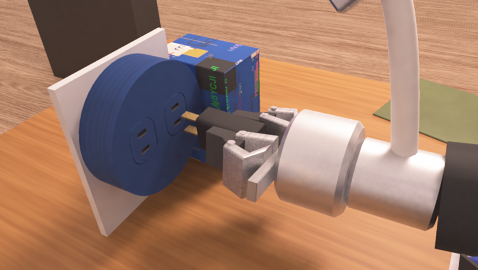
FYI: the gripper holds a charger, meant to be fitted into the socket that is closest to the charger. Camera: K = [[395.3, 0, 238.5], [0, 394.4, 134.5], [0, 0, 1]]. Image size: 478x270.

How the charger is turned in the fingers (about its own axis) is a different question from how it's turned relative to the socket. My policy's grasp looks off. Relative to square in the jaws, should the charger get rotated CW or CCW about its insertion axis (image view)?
CW
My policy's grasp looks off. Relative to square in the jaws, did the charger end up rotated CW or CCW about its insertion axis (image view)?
CCW
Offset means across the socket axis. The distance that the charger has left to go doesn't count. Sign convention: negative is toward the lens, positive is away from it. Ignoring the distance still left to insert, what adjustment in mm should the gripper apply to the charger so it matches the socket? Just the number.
-8.2
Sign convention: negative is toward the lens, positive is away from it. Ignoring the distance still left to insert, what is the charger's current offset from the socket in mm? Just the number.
8.2
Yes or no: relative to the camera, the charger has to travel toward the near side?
Yes
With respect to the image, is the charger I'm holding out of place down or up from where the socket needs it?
down
